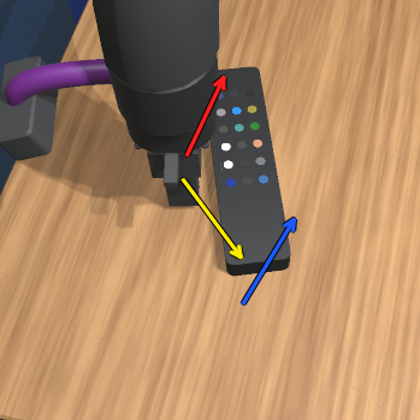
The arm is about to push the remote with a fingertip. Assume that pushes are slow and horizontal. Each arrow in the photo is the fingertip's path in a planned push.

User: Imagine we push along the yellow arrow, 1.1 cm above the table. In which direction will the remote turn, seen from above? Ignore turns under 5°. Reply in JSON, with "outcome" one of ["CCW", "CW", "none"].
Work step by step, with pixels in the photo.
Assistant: The push goes from [183, 179] to [240, 257].
In the photo, it goes mostly down.
The center of mass is at [243, 165].
The push's line passes left of the center of mass.
Pushing down, left of the center of mass, turns it counterclockwise.
Answer: {"outcome": "CCW"}
